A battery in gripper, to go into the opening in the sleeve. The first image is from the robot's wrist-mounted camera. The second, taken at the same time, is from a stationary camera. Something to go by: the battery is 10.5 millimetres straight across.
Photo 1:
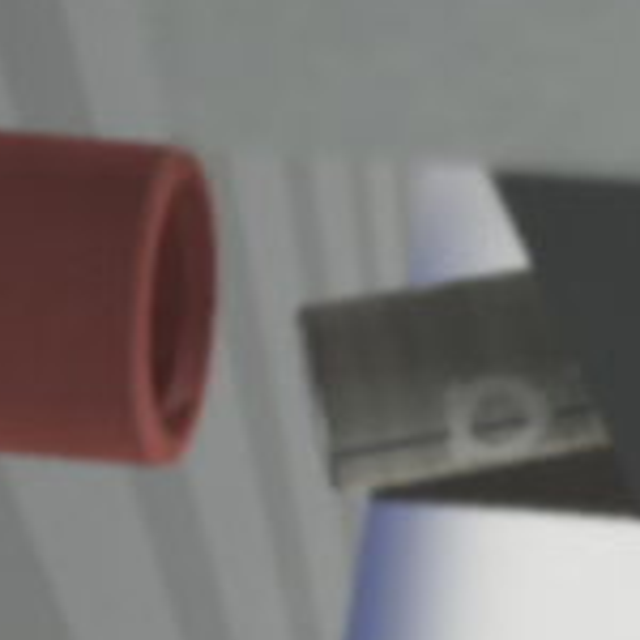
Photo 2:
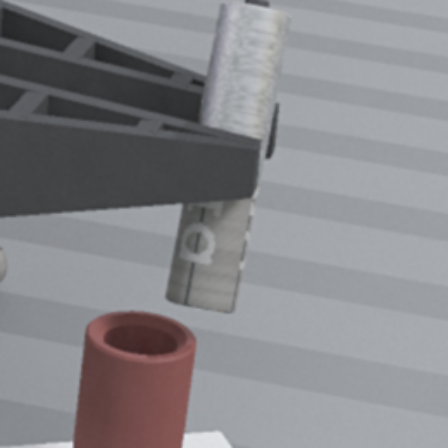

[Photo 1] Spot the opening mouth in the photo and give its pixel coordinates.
(182, 309)
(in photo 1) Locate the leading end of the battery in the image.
(312, 400)
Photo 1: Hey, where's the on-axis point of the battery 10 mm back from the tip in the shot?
(490, 368)
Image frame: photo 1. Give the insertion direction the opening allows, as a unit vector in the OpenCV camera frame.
[-1.00, -0.09, -0.02]
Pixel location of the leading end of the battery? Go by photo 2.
(199, 306)
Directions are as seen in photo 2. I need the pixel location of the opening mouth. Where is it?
(141, 334)
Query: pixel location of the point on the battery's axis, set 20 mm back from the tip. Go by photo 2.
(225, 171)
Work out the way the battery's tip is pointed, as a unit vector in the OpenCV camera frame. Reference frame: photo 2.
[-0.19, 0.98, 0.01]
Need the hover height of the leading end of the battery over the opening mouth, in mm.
5.8
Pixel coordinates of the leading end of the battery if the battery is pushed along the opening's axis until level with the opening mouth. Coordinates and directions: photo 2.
(194, 342)
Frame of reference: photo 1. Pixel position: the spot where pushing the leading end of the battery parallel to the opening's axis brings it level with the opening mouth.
(206, 391)
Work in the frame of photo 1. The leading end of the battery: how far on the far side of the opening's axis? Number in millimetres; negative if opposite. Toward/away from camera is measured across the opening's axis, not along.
6.7
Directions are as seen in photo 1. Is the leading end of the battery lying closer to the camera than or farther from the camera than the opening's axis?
farther
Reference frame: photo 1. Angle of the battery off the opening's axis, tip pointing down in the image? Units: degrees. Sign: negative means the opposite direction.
15
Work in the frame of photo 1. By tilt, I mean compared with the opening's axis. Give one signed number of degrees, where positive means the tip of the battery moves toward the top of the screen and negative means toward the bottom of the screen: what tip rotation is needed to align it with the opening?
15
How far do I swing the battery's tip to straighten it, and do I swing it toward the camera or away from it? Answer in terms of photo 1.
13°, away from the camera
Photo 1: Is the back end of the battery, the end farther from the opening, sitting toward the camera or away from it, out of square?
Away from it
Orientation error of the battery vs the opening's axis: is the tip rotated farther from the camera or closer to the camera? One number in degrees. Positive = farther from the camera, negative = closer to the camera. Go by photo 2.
-20
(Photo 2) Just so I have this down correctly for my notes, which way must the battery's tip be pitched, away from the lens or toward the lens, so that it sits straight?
Away
